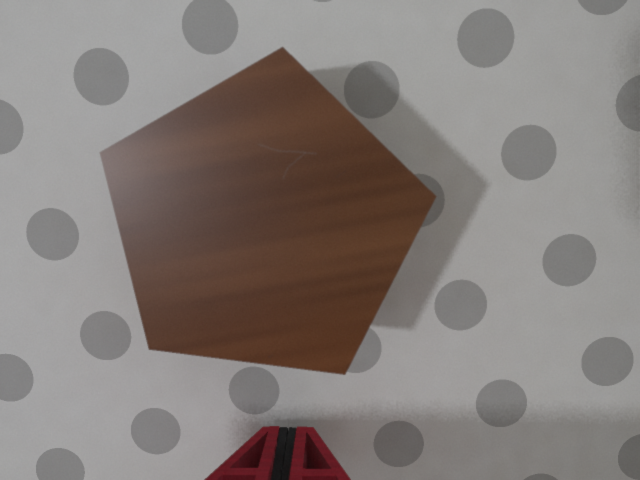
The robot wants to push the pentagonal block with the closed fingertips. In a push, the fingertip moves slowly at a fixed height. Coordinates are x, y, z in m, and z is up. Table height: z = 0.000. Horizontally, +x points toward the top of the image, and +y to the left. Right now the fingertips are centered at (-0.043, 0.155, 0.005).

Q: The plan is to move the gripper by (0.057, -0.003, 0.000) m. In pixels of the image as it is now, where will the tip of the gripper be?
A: (299, 237)

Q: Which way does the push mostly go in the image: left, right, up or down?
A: up

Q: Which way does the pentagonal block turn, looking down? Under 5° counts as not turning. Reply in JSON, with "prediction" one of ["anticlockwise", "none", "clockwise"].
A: {"prediction": "anticlockwise"}
